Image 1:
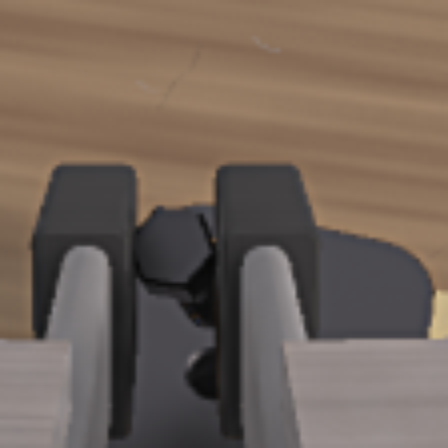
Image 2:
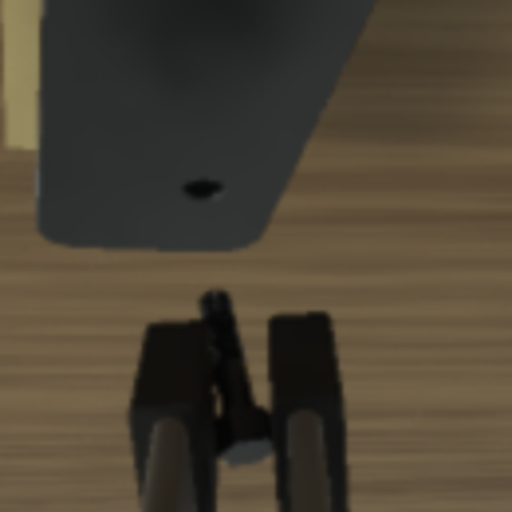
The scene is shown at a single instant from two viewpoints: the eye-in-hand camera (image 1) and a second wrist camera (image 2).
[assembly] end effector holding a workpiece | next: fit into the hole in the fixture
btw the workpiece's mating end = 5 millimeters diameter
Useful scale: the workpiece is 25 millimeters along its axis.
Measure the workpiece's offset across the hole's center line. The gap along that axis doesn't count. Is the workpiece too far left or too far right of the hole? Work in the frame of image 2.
right
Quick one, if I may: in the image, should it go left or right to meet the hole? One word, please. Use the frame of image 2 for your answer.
left
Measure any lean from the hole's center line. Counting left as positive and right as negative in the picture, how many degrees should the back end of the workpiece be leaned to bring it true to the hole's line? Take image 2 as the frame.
8.8°
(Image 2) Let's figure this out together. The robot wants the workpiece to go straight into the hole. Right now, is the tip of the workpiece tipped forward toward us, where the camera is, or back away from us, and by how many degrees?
Back away from us, 12.1 degrees.
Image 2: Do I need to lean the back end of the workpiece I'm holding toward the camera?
No.
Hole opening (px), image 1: (213, 373)
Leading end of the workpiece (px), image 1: (208, 308)
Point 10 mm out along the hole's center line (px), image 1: (215, 339)
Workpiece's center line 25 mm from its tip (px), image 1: (170, 246)
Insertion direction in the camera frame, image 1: [0.00, 0.60, 0.80]
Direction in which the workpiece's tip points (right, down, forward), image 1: [0.16, 0.42, 0.89]
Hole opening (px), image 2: (203, 190)
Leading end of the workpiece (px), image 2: (213, 298)
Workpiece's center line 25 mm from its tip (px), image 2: (248, 452)
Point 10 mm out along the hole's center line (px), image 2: (205, 252)
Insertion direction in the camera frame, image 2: [-0.04, -0.94, 0.35]
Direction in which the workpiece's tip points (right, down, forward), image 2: [-0.19, -0.83, 0.53]
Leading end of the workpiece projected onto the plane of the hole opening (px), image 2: (210, 192)
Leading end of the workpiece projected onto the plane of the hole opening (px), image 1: (205, 368)
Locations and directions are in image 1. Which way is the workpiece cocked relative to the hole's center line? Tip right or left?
Right
